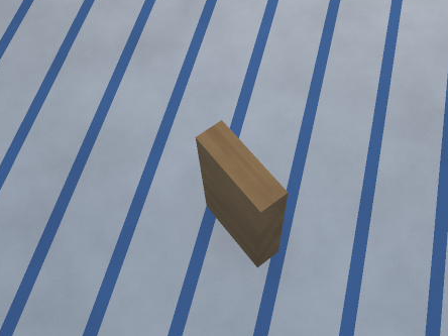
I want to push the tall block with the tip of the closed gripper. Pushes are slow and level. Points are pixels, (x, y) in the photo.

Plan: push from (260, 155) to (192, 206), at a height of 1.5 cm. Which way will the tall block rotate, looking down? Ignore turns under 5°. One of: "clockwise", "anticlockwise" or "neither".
anticlockwise
